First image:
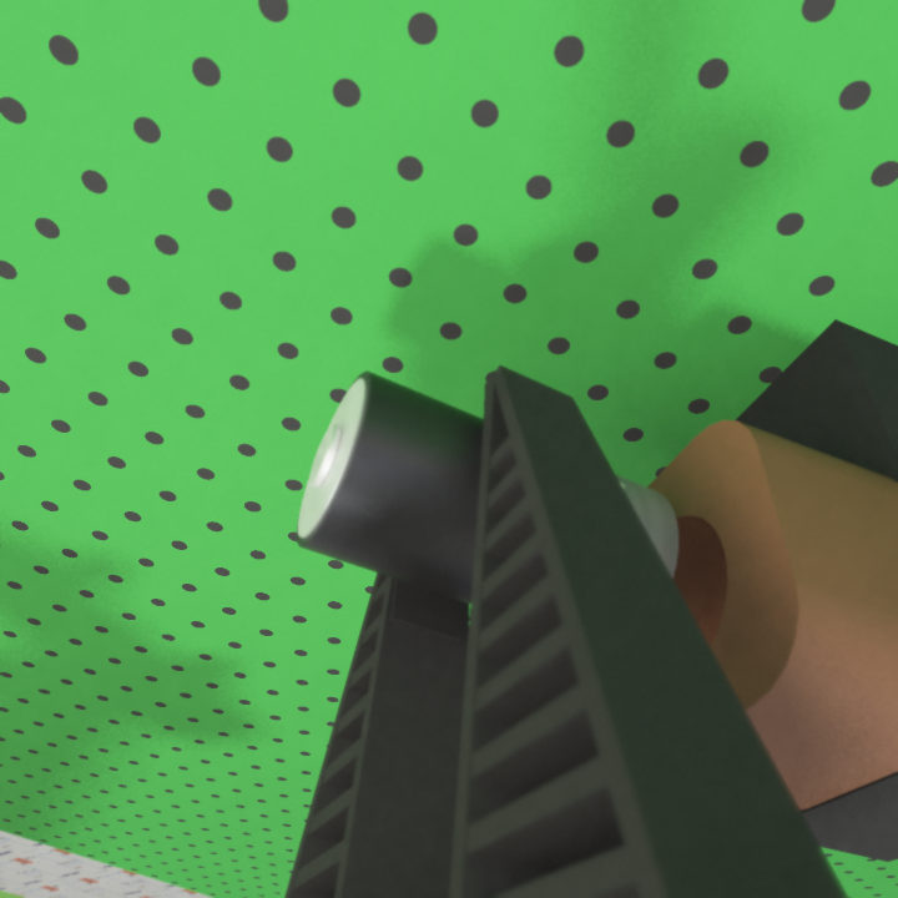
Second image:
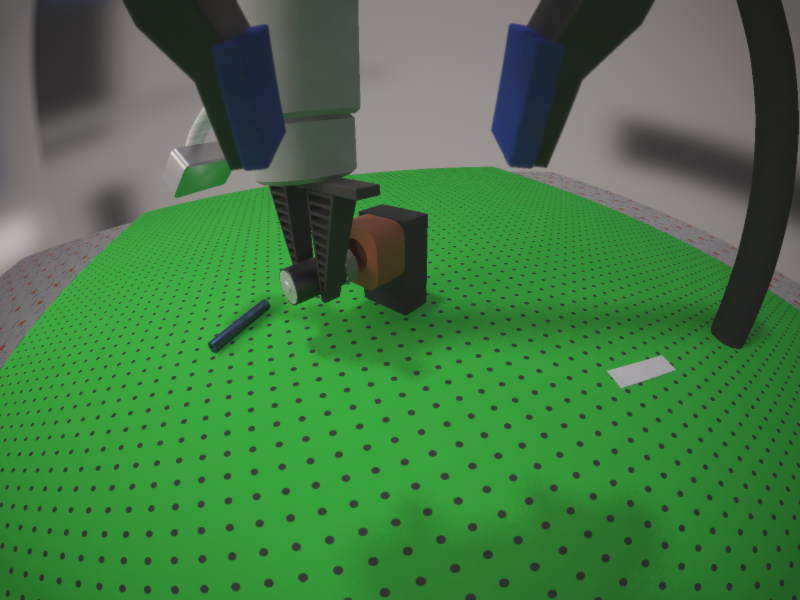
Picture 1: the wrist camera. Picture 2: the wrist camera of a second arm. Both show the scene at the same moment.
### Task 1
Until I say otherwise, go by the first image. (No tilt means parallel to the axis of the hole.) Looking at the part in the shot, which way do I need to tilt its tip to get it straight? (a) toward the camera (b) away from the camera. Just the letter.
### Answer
a
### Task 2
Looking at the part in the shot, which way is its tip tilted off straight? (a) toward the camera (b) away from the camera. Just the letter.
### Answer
b
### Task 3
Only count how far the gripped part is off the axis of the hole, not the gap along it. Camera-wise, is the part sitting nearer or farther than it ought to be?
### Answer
farther
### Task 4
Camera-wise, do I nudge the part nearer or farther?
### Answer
nearer
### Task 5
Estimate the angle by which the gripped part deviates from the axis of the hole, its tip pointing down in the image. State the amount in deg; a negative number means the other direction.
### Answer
+3
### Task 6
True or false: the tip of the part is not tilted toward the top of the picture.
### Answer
True
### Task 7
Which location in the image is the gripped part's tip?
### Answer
(625, 567)
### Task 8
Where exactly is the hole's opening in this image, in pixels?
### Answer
(670, 599)
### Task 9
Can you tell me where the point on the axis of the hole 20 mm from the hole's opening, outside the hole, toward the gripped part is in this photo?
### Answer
(556, 565)
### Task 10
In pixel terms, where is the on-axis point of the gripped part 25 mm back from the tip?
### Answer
(487, 515)
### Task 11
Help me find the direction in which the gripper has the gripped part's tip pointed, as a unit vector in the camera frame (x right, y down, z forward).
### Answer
[0.89, 0.35, 0.30]
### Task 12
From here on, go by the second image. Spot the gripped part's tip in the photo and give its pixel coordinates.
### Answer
(348, 264)
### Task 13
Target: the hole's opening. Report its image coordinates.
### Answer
(354, 255)
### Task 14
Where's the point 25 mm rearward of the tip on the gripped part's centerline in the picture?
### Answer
(319, 275)
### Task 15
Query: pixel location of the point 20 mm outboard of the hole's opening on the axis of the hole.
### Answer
(333, 264)
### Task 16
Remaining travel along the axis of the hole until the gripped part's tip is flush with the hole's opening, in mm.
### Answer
7 mm
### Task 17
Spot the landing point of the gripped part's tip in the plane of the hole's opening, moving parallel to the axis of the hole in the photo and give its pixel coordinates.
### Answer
(355, 260)
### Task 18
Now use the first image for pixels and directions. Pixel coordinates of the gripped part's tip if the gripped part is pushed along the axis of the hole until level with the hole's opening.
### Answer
(664, 579)
